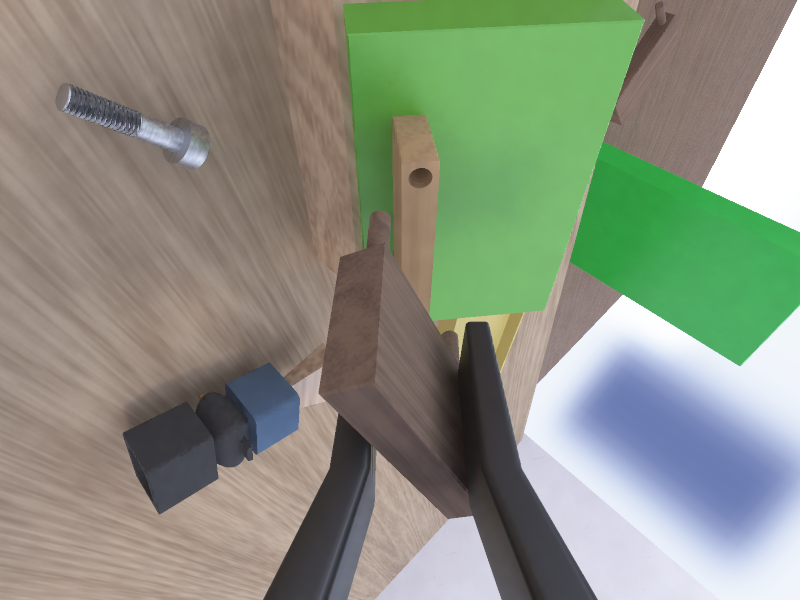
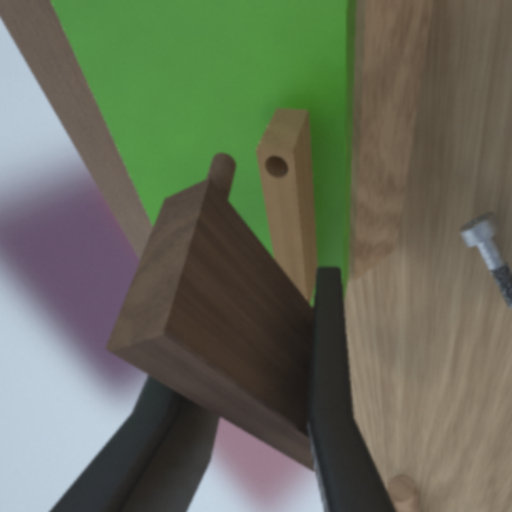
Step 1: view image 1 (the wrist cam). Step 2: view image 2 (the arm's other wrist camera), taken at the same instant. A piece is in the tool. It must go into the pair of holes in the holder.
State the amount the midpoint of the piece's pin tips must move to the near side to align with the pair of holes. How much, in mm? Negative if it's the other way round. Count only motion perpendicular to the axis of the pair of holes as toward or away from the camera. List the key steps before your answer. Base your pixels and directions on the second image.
The second image: leading end at (281, 239), pair of holes at (287, 247)
The first image: leading end at (419, 283), pair of holes at (417, 253)
Let g be the gap along the axis, d the offset away from the second image's camera, and s the offset to the right in the second image
s ≈ -1.8 mm
In the second image it looks -1.2 mm out along the axis: 0.68 g + 0.74 d + 0.01 s = -1.2
In the first image it looks 6.8 mm out along the axis: 0.7 g - 0.62 d - 0.35 s = 6.8
Solving: g = 4.1 mm, d = -5.3 mm
=> -5.3
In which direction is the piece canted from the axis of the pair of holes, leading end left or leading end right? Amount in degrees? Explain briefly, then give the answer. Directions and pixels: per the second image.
Leading end at (281, 239)
30 mm back along its center line: (270, 347)
If it were straight, that would be at (247, 343)
The difference has a component of 23.5 px right
At about 5.42 px/mm, that's 23.5 / 5.42 = 4.3 mm
Its back end leans asin(4.3 / 30) = 8° that way, so its leading end points left
=> 8° left
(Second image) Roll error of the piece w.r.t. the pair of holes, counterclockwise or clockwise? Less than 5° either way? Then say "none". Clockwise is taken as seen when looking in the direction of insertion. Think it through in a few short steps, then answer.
Across its leading end, its midline runs from (273, 243) to (289, 236)
Matched to the pair of holes, that would run from (272, 240) to (290, 239)
So it's rolled about 24° counterclockwise
=> Counterclockwise
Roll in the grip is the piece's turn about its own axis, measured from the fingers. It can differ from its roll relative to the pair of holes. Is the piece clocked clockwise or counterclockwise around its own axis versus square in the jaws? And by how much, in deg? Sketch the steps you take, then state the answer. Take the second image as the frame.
Across its leading end, its midline runs from (273, 243) to (289, 236)
Square in the fingers, that would run from (272, 240) to (290, 239)
So it's rolled about 24° counterclockwise
=> 24° counterclockwise
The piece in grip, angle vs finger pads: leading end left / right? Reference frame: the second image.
Left
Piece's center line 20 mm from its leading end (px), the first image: (418, 350)
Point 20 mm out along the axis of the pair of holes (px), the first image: (431, 319)
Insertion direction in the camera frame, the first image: [-0.12, -0.75, 0.65]
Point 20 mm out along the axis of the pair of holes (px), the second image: (268, 306)
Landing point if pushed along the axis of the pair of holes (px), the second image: (285, 228)
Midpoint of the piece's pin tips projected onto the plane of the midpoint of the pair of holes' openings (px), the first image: (416, 270)
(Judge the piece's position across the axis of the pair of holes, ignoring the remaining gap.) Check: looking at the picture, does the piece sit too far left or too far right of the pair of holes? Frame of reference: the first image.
Too far left
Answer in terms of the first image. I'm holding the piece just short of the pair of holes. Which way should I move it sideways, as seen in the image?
Right.
